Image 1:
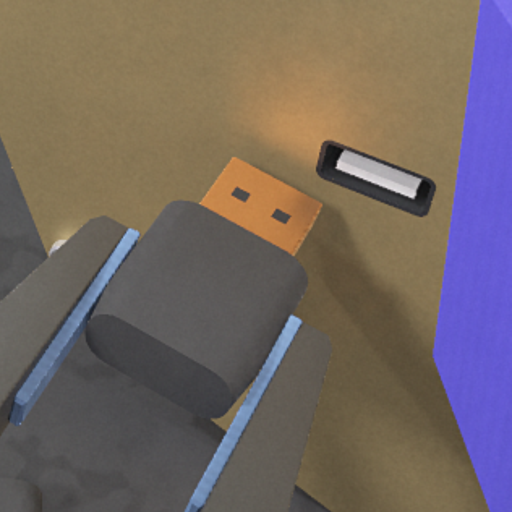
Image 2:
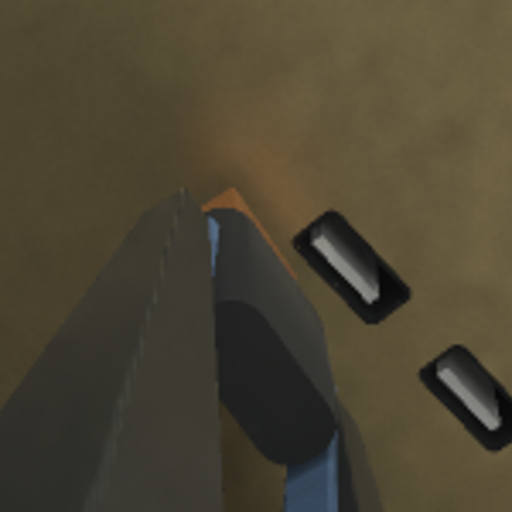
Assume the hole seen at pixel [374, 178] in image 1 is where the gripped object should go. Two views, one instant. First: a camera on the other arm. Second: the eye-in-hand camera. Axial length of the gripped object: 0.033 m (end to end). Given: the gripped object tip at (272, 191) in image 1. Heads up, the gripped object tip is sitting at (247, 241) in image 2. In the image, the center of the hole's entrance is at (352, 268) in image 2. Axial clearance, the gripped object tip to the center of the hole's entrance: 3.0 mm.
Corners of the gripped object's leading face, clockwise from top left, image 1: (234, 154), (323, 202), (311, 228), (223, 180)
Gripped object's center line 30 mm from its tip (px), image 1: (169, 348)
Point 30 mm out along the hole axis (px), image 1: (277, 359)
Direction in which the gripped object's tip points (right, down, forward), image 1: [0.47, -0.51, 0.72]
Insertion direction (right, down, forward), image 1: [0.47, -0.60, 0.65]
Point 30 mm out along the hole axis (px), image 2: (358, 418)
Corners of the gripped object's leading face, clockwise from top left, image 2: (197, 208), (233, 185), (295, 273), (260, 295)
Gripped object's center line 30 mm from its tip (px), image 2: (259, 368)
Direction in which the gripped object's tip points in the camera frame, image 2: [-0.08, -0.27, 0.96]
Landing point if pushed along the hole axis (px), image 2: (248, 229)
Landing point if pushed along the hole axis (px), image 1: (281, 176)

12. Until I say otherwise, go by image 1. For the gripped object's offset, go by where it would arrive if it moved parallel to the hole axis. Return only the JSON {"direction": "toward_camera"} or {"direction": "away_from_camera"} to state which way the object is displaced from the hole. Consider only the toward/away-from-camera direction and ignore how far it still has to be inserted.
{"direction": "away_from_camera"}

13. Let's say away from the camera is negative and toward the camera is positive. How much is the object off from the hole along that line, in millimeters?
-7.4 mm

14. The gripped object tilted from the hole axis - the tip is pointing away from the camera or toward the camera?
Away

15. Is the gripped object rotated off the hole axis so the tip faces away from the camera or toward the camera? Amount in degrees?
Away, 6.0 deg

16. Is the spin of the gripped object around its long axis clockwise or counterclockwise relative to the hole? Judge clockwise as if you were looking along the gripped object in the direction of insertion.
Clockwise
